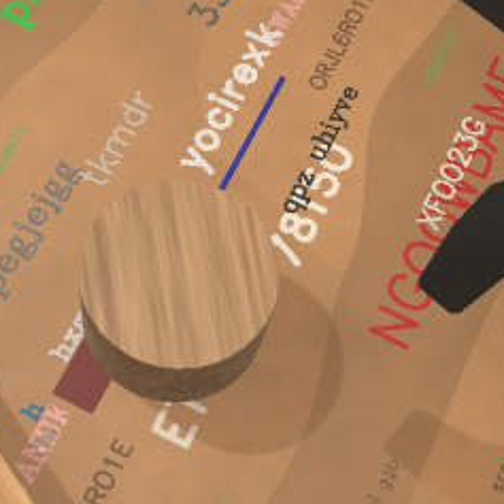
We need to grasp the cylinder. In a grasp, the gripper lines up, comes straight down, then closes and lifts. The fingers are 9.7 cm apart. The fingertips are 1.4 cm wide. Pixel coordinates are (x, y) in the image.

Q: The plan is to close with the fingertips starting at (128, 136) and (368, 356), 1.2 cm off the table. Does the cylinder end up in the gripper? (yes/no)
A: no
